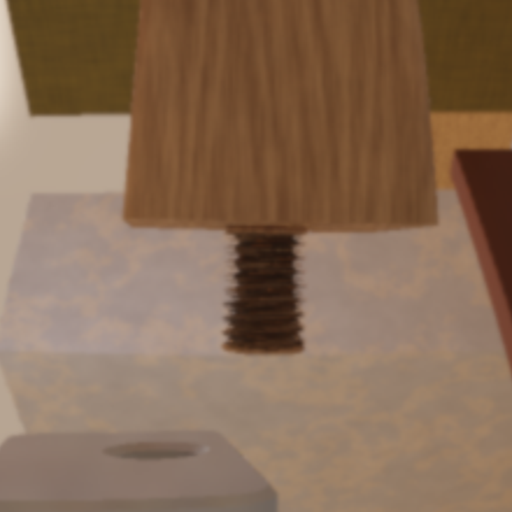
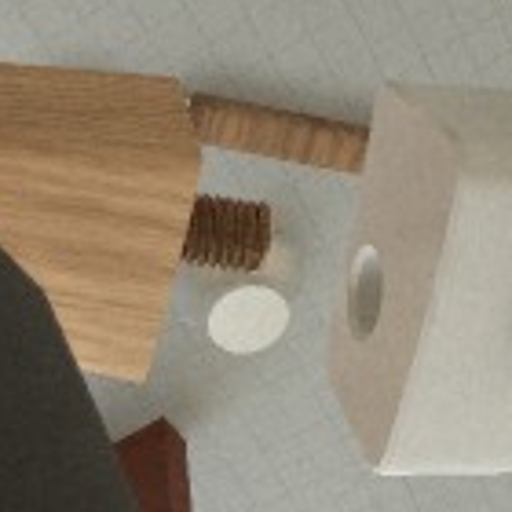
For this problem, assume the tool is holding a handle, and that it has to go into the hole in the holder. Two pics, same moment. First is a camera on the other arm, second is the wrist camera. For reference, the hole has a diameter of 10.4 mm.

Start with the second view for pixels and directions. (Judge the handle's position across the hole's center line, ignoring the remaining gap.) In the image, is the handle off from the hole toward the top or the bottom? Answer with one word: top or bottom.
top
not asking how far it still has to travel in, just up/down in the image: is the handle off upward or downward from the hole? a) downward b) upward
b
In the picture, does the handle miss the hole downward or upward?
It misses upward in the picture.
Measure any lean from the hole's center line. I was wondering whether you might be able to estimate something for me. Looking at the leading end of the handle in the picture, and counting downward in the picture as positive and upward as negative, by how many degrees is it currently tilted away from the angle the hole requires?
+5°
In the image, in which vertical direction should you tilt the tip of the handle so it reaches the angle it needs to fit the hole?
Up
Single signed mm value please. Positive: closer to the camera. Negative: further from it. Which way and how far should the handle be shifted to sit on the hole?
11
